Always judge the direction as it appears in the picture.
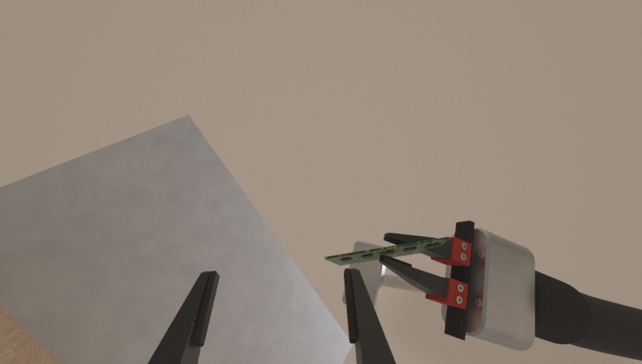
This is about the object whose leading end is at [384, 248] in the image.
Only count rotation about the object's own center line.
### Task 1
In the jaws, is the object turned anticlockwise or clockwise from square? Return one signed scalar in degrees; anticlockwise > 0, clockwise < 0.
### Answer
23
